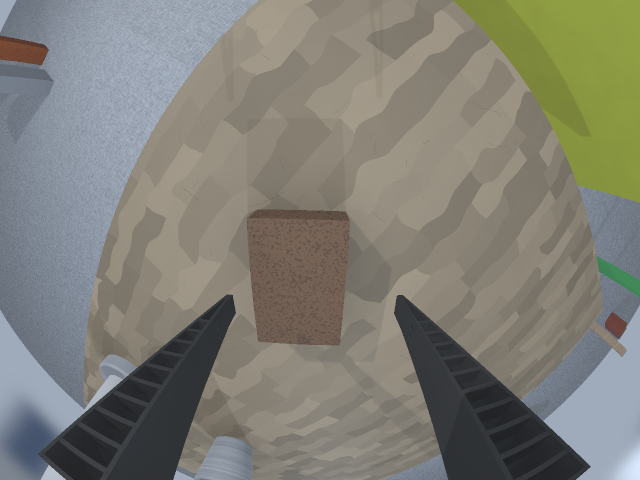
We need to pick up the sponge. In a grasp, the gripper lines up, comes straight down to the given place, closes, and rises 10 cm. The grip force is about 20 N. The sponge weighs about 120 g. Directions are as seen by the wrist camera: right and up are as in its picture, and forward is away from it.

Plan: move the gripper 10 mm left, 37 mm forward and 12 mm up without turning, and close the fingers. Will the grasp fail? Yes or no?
No

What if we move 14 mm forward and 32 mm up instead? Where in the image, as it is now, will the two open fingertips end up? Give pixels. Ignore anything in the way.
(240, 245) and (389, 245)

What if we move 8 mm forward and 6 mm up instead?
(238, 291) and (391, 291)

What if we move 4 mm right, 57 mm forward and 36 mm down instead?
(265, 330) and (377, 330)

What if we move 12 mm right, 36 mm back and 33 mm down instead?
(241, 391) and (434, 386)

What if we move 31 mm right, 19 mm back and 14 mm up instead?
(283, 286) and (463, 281)
